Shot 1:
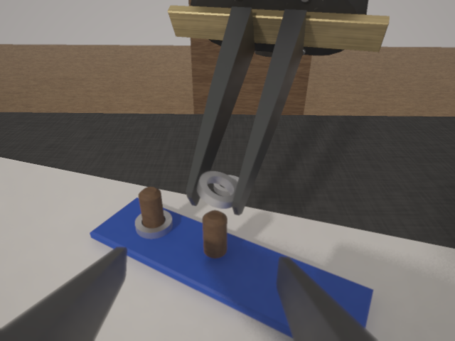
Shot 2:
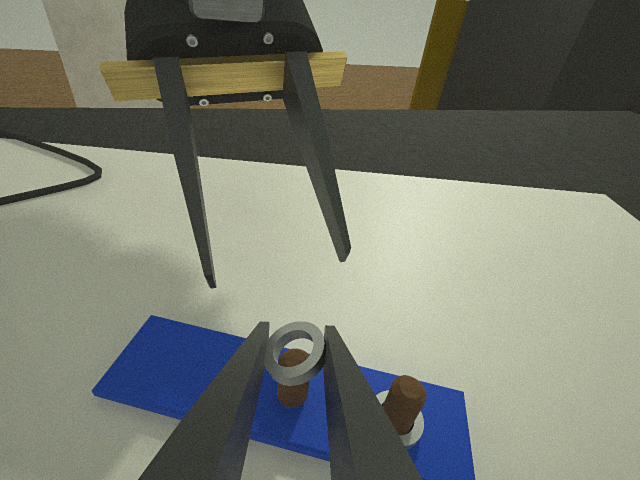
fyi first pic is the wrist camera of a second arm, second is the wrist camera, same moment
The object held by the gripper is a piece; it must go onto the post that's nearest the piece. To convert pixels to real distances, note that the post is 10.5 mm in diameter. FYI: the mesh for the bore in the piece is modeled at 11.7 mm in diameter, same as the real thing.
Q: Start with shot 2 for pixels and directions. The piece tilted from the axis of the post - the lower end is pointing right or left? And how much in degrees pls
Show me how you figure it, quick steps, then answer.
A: Lower end at (297, 356)
10 mm back along its center line: (286, 334)
If it were straight, that would be at (299, 334)
The difference has a component of 13.7 px left
At about 3.78 px/mm, that's 13.7 / 3.78 = 3.6 mm
Its rear end leans asin(3.6 / 10) = 21° that way, so its lower end points right
=> 21 deg right

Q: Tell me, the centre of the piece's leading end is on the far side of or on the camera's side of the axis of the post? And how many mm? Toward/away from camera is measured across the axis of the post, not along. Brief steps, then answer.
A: Shot 2: lower end at (297, 356), post at (295, 359)
Shot 1: lower end at (217, 193), post at (214, 214)
Let g be the gap along the axis, d the offset away from shot 2's camera, and s the offset to the right in shot 2
s ≈ 0.4 mm
In shot 2 it looks 0.9 mm out along the axis: 0.54 g + 0.84 d = 0.9
In shot 1 it looks 8.9 mm out along the axis: 0.77 g - 0.59 d + 0.23 s = 8.9
Solving: g = 8.2 mm, d = -4.2 mm
=> 4.2 mm to the camera's side
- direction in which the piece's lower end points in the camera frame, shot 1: [-0.35, 0.73, 0.59]
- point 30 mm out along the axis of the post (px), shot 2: (302, 291)
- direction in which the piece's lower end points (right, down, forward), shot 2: [0.27, 0.76, 0.59]
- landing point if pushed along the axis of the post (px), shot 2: (296, 372)
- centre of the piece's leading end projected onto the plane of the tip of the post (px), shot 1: (217, 208)

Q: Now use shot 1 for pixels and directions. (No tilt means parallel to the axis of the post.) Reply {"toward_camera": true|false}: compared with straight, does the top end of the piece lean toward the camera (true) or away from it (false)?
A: {"toward_camera": true}

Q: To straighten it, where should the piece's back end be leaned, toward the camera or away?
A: It should be leaned away from the camera.
